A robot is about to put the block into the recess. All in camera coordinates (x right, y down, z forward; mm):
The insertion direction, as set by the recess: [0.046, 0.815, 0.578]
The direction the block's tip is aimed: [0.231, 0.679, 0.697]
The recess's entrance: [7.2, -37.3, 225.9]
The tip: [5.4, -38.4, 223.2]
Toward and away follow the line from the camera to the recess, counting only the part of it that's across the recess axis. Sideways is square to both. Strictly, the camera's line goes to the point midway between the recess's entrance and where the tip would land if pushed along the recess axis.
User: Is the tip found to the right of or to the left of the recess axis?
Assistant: Left

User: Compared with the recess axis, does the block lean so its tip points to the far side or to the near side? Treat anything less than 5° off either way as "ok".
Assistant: Far side

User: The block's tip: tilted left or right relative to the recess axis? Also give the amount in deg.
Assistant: Right, 11°

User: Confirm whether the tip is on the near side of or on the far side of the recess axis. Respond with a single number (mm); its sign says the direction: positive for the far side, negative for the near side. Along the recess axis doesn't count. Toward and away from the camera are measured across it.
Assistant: -1.6
